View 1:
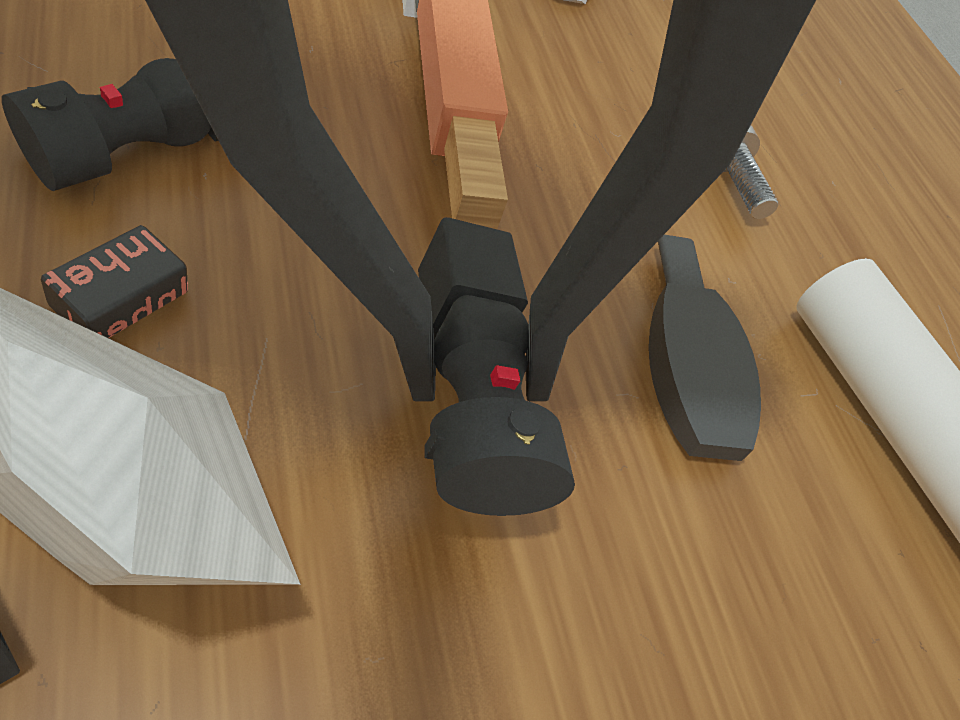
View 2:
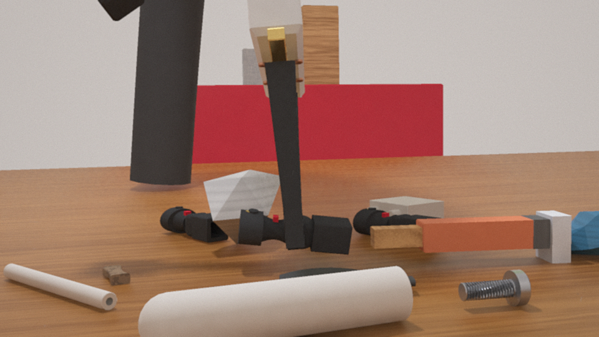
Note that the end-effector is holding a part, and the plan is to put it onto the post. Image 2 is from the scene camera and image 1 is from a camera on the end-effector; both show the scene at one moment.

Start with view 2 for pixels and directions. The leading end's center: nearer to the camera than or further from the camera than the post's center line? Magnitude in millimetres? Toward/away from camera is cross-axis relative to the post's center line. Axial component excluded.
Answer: Further, 4.8 mm

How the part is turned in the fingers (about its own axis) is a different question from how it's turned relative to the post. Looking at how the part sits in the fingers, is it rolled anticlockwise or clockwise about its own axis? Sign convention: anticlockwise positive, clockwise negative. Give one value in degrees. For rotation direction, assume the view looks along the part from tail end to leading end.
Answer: -23

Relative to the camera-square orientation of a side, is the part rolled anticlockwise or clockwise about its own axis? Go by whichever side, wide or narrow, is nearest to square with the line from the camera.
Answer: Clockwise

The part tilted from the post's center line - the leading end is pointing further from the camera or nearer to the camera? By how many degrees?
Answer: Further, 2°

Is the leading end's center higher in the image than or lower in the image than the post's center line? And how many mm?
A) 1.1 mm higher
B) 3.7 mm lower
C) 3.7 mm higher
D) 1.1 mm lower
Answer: A

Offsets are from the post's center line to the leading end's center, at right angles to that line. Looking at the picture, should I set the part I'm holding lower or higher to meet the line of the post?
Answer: lower

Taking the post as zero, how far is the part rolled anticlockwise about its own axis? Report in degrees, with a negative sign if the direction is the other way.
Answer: -10

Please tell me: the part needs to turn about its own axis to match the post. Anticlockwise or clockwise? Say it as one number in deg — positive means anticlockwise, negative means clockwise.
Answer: 10

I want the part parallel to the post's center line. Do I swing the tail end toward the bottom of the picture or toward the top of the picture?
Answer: Down

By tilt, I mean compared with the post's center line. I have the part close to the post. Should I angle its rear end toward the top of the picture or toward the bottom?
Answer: Bottom
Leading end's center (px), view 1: (464, 252)
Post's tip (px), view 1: (480, 213)
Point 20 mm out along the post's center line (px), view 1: (489, 281)
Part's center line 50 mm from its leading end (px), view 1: (498, 438)
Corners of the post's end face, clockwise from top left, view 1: (462, 195), (507, 199), (496, 231), (453, 227)
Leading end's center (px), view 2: (348, 236)
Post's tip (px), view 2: (372, 237)
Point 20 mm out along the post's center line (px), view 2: (336, 238)
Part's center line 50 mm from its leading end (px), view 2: (258, 228)
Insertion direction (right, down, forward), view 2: [1.00, -0.02, 0.09]
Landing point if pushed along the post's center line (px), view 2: (370, 235)
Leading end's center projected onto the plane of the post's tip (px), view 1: (459, 211)

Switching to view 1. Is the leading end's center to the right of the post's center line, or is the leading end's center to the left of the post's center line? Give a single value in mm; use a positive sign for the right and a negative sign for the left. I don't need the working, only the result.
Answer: -4.6
